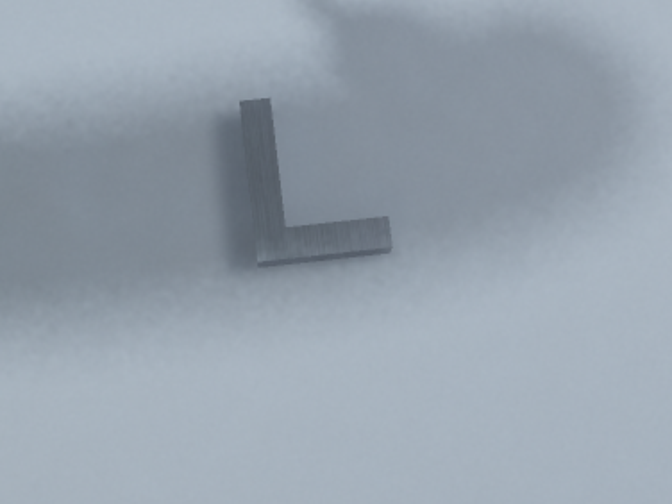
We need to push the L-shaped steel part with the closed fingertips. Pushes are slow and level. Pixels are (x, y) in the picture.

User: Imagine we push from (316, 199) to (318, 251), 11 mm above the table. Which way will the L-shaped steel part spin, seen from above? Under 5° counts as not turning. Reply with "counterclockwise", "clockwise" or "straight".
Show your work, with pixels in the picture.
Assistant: In the picture, it goes mostly down.
The center of mass is at (292, 204).
The push's line passes right of the center of mass.
Pushing down, right of the center of mass, turns it clockwise.
Answer: clockwise
